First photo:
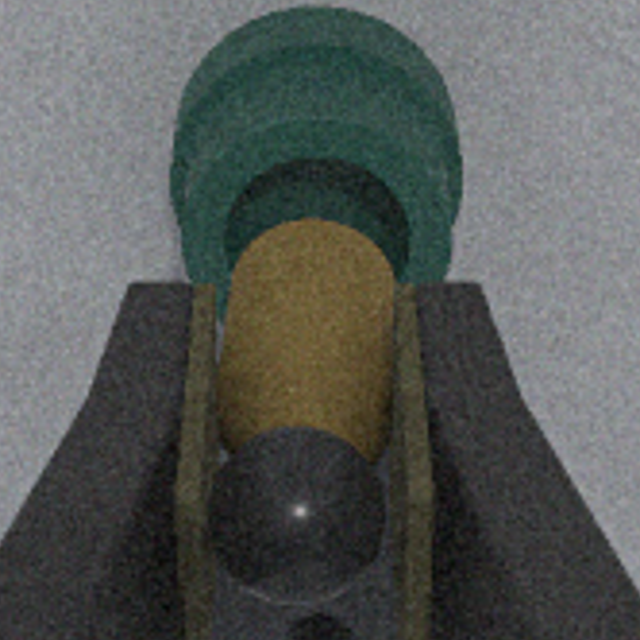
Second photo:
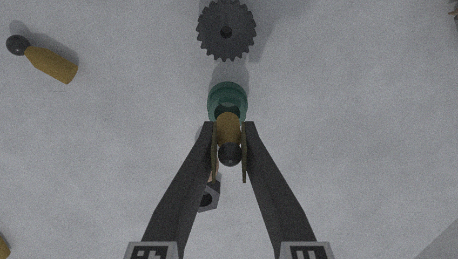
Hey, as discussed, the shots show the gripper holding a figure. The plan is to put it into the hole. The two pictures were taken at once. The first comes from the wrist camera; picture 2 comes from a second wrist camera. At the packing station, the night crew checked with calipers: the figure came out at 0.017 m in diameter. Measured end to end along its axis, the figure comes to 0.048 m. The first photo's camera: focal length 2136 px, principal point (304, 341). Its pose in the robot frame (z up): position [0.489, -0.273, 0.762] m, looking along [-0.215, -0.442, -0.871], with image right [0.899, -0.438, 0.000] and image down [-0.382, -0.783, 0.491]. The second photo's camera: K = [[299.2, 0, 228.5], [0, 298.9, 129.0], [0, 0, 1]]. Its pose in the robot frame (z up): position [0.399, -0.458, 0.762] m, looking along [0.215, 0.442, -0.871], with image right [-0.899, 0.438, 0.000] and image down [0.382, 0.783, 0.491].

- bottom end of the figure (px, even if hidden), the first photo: (313, 293)
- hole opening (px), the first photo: (317, 242)
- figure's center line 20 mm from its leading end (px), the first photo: (305, 391)
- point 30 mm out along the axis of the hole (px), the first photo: (318, 385)
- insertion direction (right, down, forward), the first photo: [0.00, -0.49, 0.87]
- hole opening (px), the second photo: (227, 114)
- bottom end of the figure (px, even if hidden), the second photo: (227, 122)
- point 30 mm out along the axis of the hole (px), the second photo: (226, 134)
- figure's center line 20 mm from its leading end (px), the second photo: (228, 136)
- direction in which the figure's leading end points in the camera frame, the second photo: [-0.04, -0.50, 0.86]
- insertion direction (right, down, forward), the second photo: [0.00, -0.49, 0.87]
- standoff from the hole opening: 12.1 mm
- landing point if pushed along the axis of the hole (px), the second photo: (227, 114)
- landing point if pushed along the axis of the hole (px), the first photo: (313, 239)
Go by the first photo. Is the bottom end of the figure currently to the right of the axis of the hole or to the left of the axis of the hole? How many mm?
0.4 mm left
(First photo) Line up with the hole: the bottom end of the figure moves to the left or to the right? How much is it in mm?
0.4 mm right
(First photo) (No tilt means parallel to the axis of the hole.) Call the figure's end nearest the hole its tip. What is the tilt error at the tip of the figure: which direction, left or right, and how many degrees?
Right, 2°
